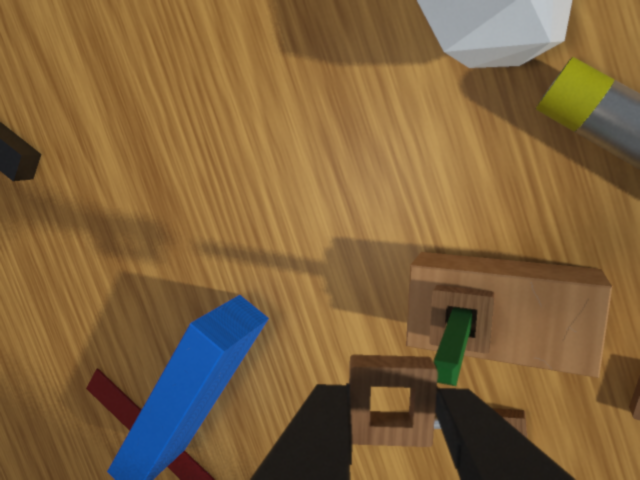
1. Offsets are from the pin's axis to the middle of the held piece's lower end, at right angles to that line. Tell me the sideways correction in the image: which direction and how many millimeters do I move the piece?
Right, 10.6 mm
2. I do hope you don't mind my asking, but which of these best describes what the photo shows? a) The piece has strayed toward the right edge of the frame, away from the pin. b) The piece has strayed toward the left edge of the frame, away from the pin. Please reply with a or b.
b
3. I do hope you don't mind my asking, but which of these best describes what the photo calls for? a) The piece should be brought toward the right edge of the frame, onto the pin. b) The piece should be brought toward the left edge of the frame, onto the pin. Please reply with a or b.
a
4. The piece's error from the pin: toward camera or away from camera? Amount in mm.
Away from camera, 3.9 mm.
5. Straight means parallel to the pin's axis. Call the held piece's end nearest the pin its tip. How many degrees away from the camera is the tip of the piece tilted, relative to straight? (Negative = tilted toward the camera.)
6°
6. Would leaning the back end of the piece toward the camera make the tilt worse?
Yes
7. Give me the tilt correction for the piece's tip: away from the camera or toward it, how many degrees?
Toward the camera, 6°
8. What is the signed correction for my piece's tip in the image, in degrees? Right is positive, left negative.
18°
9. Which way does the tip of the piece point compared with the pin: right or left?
Left
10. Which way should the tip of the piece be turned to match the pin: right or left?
Right
